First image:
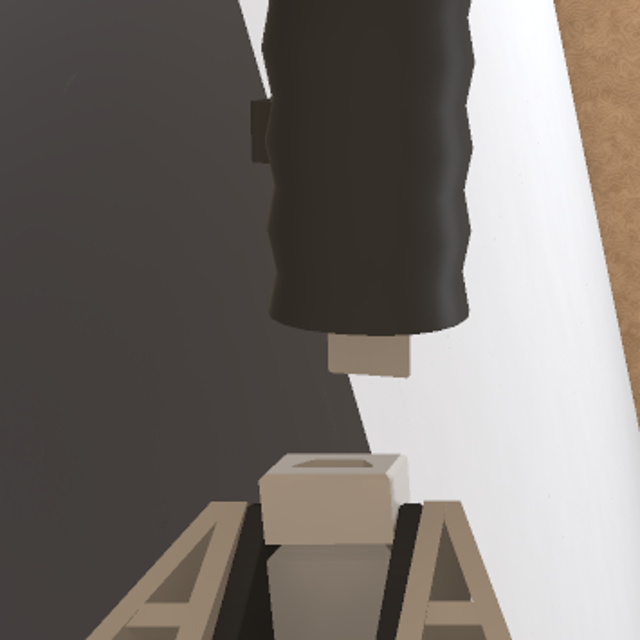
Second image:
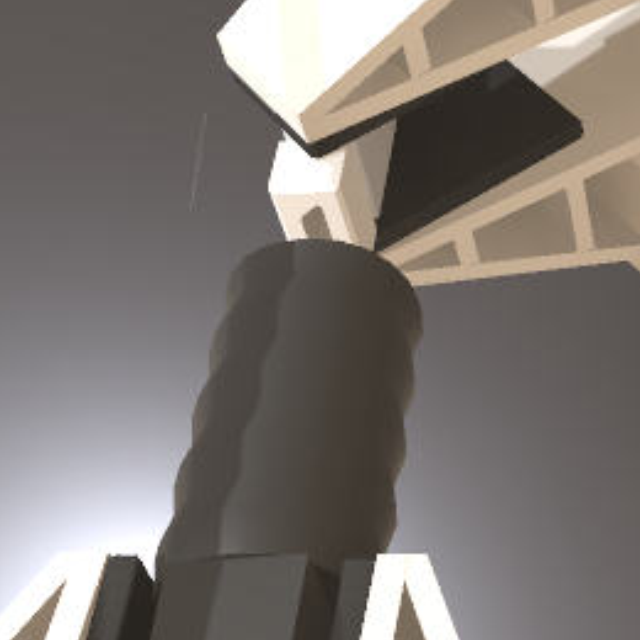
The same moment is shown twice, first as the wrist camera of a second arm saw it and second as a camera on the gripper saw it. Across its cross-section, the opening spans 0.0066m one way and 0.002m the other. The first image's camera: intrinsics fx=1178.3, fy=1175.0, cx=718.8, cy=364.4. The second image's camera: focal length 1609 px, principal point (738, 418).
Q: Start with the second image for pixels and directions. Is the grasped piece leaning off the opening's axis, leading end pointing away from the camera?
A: Yes
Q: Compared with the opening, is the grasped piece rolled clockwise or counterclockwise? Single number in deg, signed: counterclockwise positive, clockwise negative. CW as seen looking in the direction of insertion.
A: 0
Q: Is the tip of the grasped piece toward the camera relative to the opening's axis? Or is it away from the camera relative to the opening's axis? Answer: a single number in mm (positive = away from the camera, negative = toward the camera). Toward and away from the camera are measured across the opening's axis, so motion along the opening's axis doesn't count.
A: -5.6
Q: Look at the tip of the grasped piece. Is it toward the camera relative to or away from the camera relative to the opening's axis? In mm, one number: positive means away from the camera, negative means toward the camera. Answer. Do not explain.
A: -5.6
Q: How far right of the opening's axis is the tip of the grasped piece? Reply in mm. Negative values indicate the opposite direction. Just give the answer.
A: 1.7
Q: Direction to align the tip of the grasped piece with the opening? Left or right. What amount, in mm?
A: Left, 1.7 mm
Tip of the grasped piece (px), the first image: (371, 372)
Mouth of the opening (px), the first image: (334, 463)
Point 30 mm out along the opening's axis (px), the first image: (303, 83)
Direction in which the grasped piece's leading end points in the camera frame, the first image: [-0.08, 0.96, 0.27]
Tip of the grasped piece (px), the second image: (334, 270)
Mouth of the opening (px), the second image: (318, 235)
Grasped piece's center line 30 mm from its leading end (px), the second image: (272, 583)
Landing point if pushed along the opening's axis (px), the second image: (349, 192)
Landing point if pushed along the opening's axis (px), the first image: (379, 478)
